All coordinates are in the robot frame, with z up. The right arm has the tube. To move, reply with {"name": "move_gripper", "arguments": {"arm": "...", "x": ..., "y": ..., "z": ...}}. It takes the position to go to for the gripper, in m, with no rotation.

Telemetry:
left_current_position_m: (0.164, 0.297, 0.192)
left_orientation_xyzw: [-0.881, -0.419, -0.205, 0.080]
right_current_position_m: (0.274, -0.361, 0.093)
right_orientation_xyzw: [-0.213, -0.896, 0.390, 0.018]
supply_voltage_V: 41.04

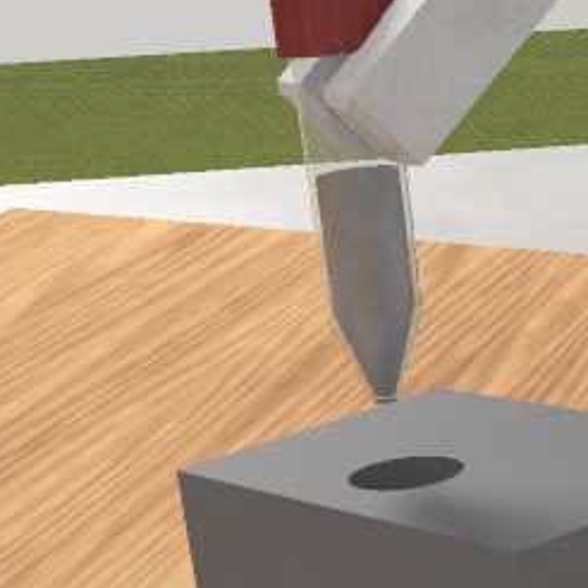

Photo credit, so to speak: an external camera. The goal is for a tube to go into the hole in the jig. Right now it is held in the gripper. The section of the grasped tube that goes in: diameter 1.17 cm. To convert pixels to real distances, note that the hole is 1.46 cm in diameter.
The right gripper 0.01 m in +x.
{"name": "move_gripper", "arguments": {"arm": "right", "x": 0.284, "y": -0.361, "z": 0.093}}
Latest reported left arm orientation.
[-0.881, -0.419, -0.205, 0.080]
